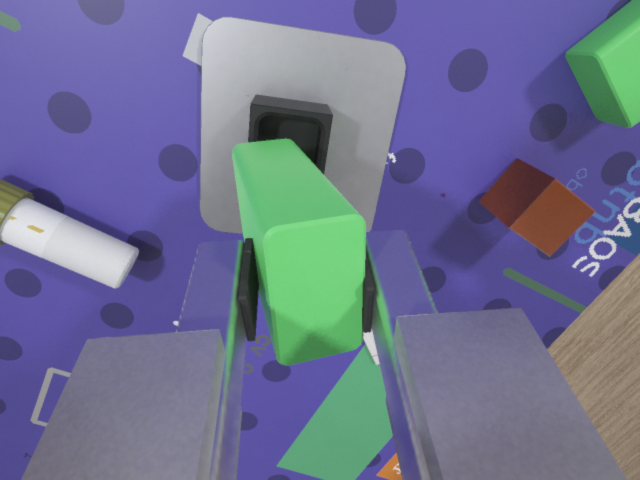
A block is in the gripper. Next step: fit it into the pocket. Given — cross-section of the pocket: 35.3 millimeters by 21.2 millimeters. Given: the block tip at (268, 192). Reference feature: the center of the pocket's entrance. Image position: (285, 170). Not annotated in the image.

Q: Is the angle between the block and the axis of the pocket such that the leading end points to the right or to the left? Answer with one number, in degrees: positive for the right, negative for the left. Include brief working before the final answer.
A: Leading end at (268, 192)
50 mm back along its center line: (306, 270)
If it were straight, that would be at (256, 270)
The difference has a component of 49.3 px to the right
At about 4.55 px/mm, that's 49.3 / 4.55 = 10.8 mm
Its tail end leans asin(10.8 / 50) = 12° that way, so its leading end points to the left
Answer: -12

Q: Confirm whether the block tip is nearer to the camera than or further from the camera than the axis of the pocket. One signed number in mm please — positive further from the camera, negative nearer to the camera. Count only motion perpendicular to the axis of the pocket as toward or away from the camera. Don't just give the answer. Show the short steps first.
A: Leading end at (268, 192), pocket at (285, 170)
Gap along the axis ≈ 12.0 mm
Pushed straight in, it lands at (269, 180)
Its miss has a component of 12.0 px further from the camera
Scale that way ≈ 2.74 px/mm
Offset = 12.0 / 2.74 = 4.4 mm
Answer: 4.4

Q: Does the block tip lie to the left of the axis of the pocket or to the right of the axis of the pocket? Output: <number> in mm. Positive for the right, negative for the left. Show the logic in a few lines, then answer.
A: Leading end at (268, 192), pocket at (285, 170)
Gap along the axis ≈ 12.0 mm
Pushed straight in, it lands at (269, 180)
Its miss has a component of 14.8 px to the left
Scale that way ≈ 2.86 px/mm
Offset = 14.8 / 2.86 = 5.2 mm
Answer: -5.2

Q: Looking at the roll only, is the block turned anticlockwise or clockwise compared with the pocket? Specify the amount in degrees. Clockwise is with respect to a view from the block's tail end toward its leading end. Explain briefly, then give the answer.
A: Across its leading end, its midline runs from (240, 195) to (295, 188)
Matched to the pocket, that would run from (239, 191) to (295, 193)
So it's rolled about 10° anticlockwise
Answer: 10 degrees anticlockwise

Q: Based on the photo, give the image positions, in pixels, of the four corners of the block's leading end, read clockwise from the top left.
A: (233, 146), (292, 139), (298, 231), (246, 240)

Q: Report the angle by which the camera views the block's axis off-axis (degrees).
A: 23

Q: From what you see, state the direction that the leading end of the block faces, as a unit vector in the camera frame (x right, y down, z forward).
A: [-0.28, -0.45, 0.85]
